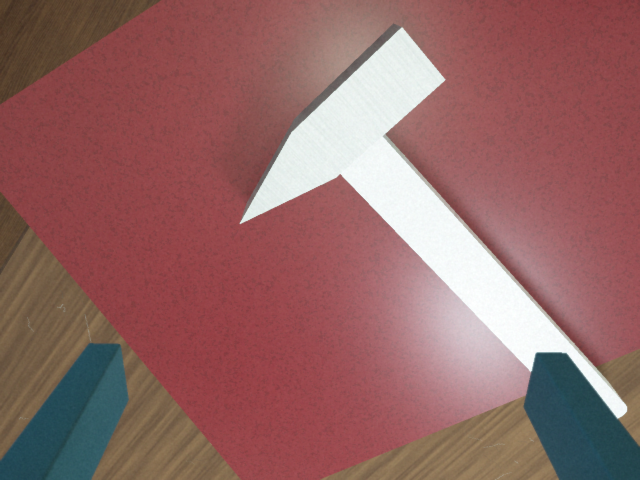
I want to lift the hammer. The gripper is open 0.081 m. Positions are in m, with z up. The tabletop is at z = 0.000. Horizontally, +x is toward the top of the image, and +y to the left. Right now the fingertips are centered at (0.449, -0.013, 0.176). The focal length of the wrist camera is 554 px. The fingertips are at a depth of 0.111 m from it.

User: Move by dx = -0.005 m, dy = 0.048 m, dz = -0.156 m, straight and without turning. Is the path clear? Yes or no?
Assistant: No

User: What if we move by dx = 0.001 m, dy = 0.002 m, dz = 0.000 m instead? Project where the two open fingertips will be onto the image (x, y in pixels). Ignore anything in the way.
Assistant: (114, 368) and (520, 375)

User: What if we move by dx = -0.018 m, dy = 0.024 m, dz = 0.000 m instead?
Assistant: (23, 442) and (403, 449)
